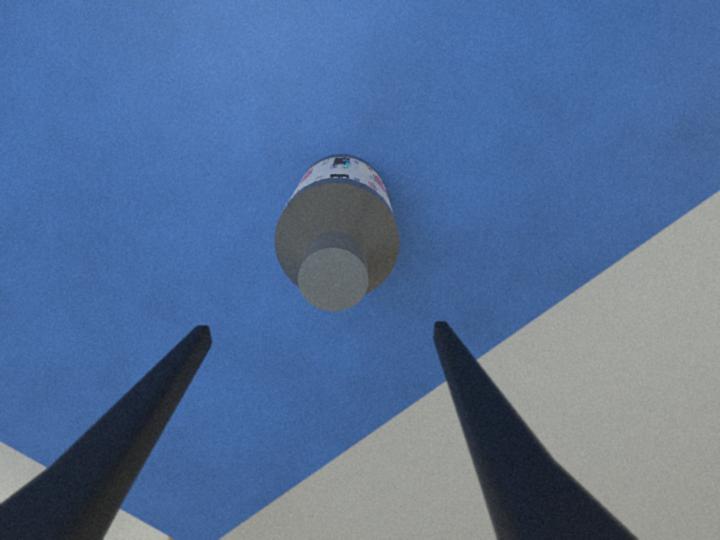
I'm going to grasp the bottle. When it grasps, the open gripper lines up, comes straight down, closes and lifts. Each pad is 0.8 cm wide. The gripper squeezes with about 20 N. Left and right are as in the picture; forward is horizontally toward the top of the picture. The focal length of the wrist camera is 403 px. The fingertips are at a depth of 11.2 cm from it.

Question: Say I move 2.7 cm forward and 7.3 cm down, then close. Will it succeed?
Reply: No.

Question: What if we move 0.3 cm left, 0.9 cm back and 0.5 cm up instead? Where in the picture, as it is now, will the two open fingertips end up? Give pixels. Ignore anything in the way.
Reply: [197, 371] and [422, 367]
